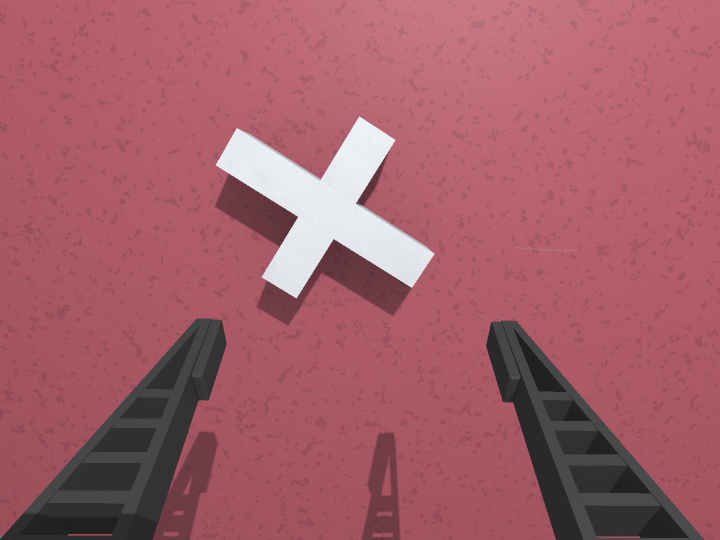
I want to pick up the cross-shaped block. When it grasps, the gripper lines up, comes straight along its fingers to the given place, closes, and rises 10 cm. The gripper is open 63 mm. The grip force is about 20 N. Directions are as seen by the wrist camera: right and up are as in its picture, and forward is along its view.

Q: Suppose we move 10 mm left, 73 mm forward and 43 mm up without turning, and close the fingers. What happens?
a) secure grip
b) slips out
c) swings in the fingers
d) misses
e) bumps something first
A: a
